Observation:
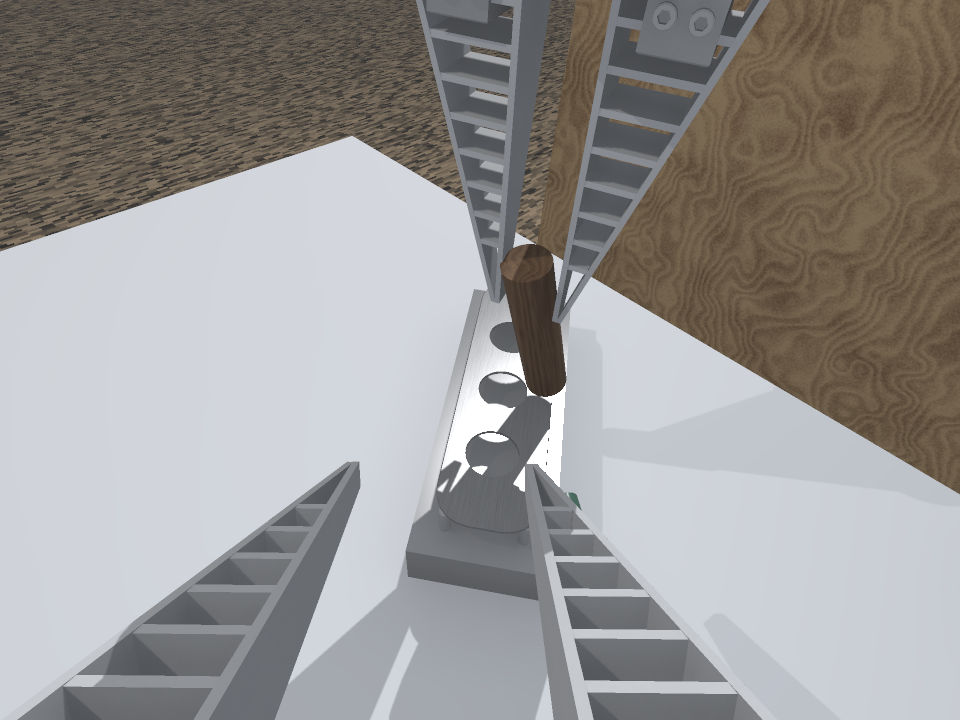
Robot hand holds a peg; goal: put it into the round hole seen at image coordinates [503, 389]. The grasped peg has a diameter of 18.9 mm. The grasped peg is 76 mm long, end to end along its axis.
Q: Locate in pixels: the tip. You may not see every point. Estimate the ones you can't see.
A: (545, 379)
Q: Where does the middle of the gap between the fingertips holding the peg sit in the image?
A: (528, 306)
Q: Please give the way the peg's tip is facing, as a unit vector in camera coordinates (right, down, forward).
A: [0.19, 0.57, 0.80]
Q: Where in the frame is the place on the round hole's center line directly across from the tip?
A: (505, 371)
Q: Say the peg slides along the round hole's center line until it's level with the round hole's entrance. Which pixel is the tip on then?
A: (541, 397)
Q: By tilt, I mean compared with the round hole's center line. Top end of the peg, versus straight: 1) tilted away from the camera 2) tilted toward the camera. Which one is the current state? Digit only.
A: 2
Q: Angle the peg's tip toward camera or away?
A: toward
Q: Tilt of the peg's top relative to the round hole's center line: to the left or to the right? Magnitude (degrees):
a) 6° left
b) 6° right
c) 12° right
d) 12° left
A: d
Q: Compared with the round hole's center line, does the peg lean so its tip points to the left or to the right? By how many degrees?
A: 12° right
